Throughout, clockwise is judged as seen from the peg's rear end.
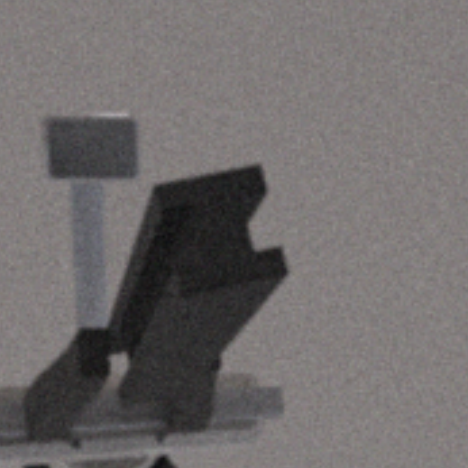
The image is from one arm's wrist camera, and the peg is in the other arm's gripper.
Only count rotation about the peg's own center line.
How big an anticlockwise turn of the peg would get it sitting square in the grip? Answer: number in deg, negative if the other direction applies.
10
